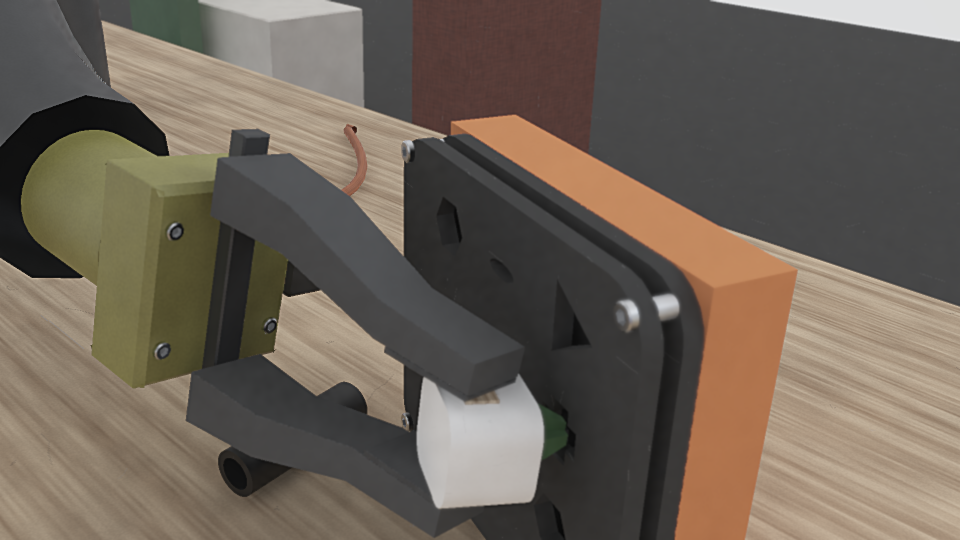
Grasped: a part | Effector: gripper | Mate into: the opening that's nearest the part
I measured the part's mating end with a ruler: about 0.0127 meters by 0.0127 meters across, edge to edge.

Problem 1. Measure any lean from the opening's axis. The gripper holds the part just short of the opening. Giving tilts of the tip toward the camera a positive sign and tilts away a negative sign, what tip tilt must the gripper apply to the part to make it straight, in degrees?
-5°

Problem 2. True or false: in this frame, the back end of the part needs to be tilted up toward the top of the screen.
False

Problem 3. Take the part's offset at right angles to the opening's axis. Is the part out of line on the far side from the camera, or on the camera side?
On the camera side, 3.5 mm.
